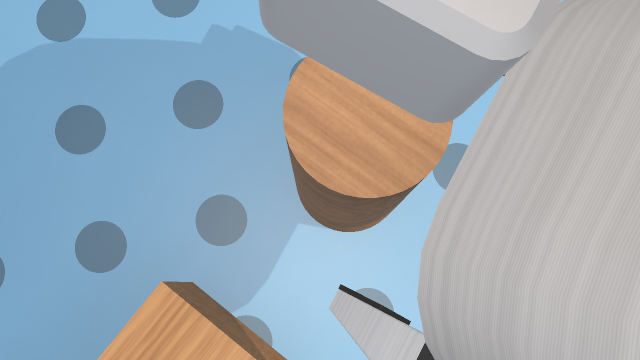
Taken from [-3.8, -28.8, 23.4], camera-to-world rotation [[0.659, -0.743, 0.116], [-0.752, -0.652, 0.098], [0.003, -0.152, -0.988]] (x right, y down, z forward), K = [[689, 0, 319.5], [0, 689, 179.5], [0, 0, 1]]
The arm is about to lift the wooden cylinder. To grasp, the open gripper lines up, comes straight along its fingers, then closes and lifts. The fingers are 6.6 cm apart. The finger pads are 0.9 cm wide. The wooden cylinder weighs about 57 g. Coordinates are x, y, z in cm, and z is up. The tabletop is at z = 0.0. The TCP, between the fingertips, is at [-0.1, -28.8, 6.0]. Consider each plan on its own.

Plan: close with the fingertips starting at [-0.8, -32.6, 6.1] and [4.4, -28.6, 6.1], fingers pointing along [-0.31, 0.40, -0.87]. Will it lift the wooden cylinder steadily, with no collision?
No

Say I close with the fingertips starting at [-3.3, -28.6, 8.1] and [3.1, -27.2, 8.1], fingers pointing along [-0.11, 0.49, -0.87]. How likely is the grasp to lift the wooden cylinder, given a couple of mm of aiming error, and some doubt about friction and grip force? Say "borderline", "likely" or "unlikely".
likely

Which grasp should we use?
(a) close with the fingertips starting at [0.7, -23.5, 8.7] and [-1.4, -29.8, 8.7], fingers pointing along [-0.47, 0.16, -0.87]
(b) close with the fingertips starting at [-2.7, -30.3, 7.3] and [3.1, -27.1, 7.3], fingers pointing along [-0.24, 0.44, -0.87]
(a)

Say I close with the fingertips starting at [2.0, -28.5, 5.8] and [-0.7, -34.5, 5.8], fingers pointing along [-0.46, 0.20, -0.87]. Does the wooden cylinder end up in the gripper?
No.

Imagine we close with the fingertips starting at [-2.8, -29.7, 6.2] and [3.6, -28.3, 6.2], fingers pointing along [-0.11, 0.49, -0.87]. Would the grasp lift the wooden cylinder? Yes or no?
No

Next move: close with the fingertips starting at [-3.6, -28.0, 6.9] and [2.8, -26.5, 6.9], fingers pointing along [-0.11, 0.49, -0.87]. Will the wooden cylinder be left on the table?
No.
